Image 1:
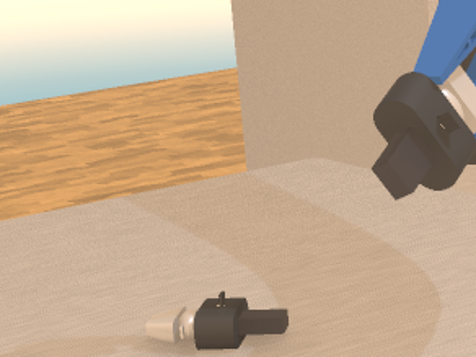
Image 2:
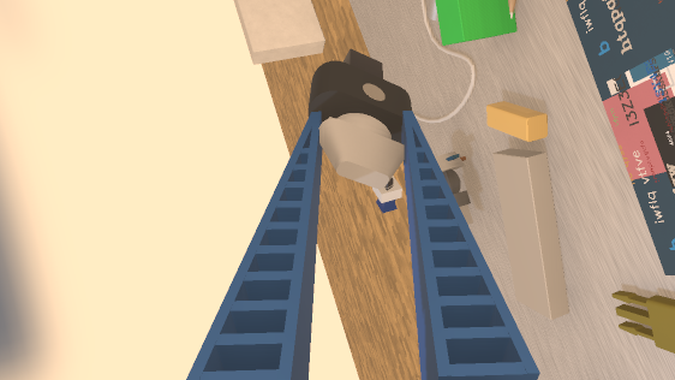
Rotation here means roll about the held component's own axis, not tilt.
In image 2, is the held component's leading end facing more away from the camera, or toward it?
away

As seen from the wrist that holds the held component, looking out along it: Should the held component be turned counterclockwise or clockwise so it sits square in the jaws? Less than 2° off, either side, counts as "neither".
counterclockwise
